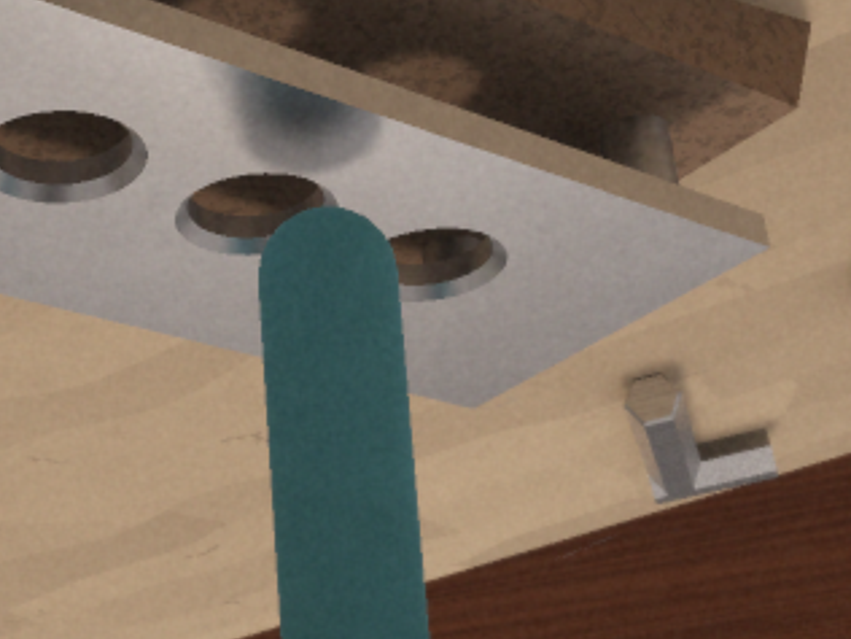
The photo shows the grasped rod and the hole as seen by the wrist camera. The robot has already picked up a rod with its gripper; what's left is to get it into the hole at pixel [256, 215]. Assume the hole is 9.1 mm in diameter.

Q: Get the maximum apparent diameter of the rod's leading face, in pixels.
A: 63 px
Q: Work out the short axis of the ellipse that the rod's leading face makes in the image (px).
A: 24 px
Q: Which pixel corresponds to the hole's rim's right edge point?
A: (325, 209)
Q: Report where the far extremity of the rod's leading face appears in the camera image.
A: (323, 224)
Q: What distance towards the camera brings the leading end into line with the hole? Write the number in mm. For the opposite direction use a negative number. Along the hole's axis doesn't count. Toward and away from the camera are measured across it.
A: -5
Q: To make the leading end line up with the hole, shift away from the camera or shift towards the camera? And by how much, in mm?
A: Away, 5 mm
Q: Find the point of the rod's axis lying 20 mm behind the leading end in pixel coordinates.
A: (346, 525)
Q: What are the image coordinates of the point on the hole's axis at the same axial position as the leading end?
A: (260, 259)
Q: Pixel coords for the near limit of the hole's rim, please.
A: (252, 181)
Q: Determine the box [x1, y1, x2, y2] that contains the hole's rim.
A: [188, 180, 325, 249]
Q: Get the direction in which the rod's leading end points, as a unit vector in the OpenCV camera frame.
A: [-0.05, -0.96, 0.28]
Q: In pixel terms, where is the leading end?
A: (322, 212)
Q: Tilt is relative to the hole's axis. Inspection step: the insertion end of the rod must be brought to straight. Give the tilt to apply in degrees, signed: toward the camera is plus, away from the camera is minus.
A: -7°
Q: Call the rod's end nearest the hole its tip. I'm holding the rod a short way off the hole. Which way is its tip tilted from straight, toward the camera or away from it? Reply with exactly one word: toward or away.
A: toward
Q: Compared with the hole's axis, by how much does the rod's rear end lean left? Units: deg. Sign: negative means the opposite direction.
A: 1
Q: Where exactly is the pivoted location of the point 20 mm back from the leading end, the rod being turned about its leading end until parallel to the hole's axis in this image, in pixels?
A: (351, 512)
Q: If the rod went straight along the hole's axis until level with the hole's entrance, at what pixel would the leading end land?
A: (318, 167)
